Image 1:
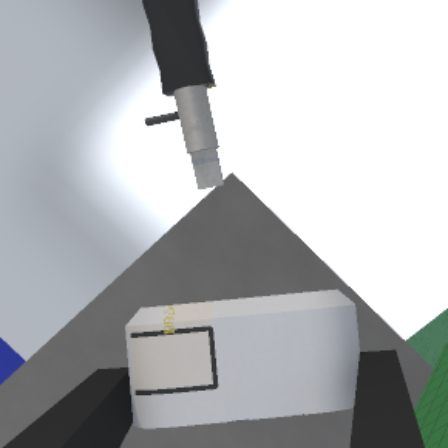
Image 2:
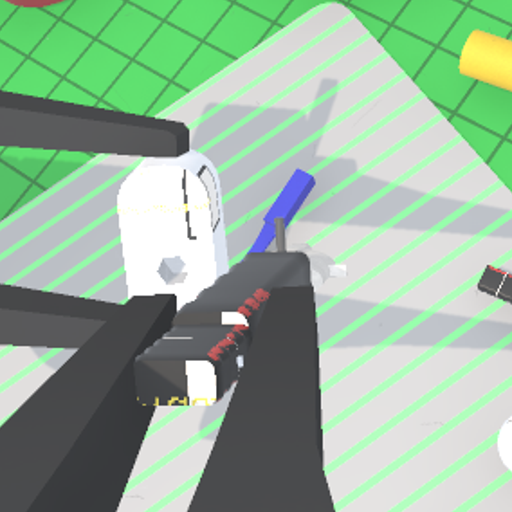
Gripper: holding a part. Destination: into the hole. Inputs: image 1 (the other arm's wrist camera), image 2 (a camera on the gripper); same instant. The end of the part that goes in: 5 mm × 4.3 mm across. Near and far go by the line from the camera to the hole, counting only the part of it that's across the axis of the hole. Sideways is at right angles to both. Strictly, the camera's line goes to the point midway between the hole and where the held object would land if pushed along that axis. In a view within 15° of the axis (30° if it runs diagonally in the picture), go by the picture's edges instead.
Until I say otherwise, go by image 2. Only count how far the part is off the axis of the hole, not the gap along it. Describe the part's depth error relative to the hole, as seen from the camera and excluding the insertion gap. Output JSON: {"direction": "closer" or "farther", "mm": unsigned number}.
{"direction": "closer", "mm": 17.2}
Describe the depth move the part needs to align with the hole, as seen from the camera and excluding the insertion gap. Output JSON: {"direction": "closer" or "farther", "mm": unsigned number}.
{"direction": "farther", "mm": 17.2}
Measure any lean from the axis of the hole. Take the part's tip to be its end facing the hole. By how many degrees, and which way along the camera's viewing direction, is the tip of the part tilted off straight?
3° away from the camera
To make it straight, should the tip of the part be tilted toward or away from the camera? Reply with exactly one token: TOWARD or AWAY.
TOWARD
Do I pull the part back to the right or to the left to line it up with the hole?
left
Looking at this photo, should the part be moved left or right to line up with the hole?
It should be moved left.
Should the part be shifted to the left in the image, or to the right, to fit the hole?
It should be shifted to the left.
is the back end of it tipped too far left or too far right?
left
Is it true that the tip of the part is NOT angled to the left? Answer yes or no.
yes
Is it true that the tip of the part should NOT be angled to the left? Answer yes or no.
no
